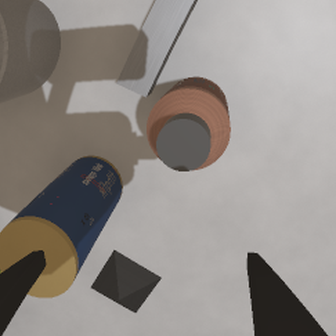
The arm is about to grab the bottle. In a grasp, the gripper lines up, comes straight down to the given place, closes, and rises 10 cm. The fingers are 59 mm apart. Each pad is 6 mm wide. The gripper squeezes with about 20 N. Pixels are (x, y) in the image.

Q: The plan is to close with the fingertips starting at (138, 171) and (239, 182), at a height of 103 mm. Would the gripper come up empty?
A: Yes
